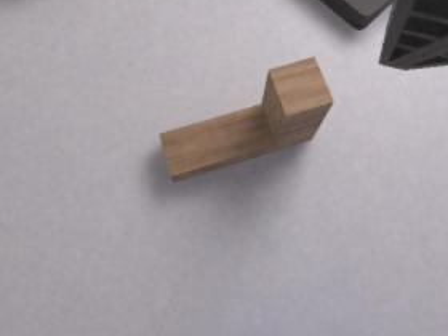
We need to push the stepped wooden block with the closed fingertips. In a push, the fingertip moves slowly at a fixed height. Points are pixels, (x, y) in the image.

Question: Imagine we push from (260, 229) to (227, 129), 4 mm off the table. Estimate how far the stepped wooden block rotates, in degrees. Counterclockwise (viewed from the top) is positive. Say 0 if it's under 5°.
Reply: -36

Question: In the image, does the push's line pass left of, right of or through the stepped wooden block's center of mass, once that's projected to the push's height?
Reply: Left of it

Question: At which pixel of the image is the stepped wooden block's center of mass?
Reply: (261, 122)
